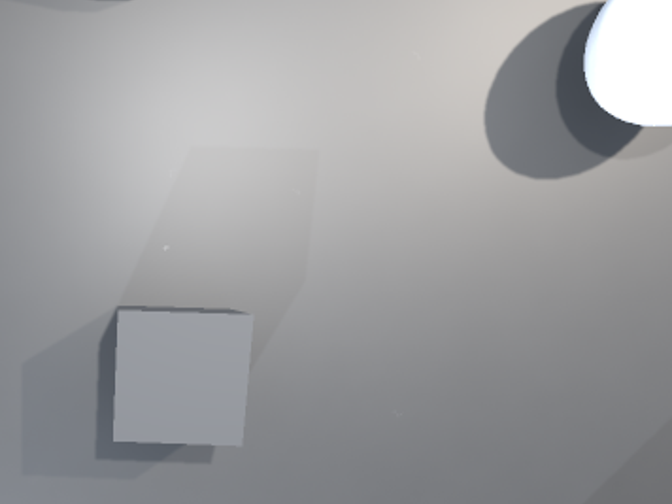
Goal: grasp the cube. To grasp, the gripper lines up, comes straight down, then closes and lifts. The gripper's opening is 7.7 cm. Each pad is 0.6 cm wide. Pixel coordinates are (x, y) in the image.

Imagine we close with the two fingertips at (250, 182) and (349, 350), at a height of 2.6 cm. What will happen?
The fingers miss it, and close on air.
